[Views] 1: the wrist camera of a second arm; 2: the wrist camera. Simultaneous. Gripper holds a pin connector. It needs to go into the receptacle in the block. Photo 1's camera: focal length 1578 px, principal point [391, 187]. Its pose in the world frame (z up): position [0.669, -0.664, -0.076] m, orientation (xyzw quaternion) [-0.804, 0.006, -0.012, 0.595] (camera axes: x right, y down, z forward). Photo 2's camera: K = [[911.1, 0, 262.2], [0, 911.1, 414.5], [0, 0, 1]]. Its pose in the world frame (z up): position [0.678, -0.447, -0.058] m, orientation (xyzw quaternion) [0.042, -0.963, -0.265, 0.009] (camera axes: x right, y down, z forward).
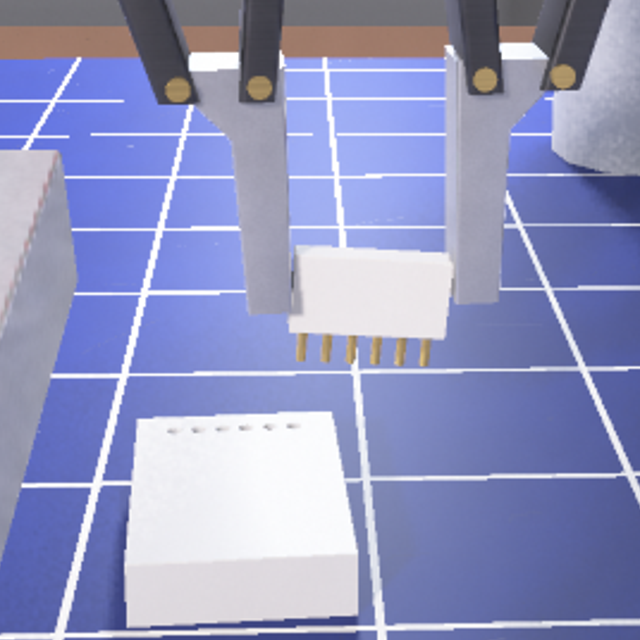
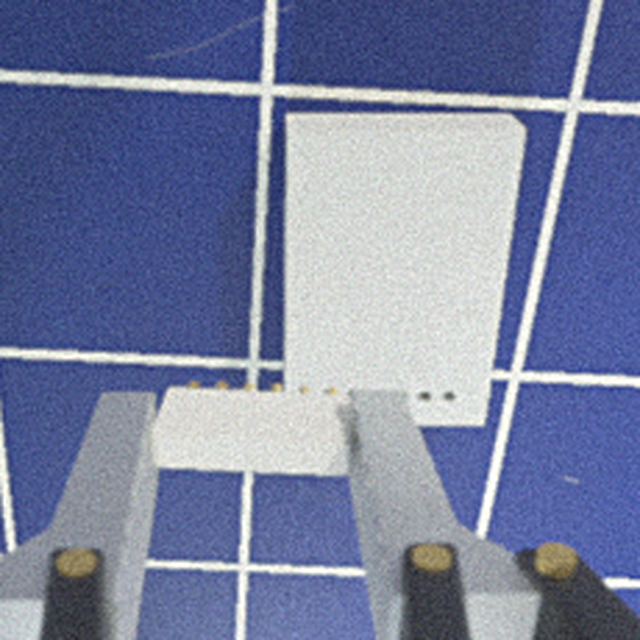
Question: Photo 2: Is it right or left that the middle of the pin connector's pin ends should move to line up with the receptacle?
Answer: right
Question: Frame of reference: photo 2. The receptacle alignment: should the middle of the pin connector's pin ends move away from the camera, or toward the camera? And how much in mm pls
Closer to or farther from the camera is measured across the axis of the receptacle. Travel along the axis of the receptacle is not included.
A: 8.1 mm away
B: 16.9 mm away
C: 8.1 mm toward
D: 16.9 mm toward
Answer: B
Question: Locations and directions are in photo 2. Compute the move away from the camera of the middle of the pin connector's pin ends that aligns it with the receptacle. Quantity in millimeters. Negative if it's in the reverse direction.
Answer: 16.9
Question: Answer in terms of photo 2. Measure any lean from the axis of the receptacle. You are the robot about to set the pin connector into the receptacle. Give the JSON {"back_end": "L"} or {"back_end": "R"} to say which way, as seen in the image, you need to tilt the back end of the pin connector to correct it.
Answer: {"back_end": "R"}
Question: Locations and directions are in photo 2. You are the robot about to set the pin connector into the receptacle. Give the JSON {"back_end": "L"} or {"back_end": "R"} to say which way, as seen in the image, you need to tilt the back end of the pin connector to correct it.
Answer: {"back_end": "R"}
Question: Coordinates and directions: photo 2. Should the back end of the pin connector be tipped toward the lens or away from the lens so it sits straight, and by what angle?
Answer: Away from the lens, 3°
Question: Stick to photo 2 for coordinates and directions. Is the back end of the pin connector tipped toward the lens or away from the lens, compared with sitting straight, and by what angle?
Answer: Toward the lens, 3°
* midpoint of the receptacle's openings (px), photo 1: [234, 428]
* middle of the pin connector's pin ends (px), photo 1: [362, 362]
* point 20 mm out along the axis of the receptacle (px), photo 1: [232, 341]
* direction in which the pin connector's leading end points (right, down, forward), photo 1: [-0.10, 0.94, 0.32]
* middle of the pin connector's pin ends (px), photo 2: [262, 388]
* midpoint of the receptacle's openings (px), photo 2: [388, 397]
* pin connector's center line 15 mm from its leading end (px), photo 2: [254, 428]
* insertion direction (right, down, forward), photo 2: [0.01, -0.51, 0.86]
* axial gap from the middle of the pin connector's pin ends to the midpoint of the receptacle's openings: 20.1 mm
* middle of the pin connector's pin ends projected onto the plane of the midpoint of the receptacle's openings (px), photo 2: [263, 339]
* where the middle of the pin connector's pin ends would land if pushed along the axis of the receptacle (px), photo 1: [361, 451]
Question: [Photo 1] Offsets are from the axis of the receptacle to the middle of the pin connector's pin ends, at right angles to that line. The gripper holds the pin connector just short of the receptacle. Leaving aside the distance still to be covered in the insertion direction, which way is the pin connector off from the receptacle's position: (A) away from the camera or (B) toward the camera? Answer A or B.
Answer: B
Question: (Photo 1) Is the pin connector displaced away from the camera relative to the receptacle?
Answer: No
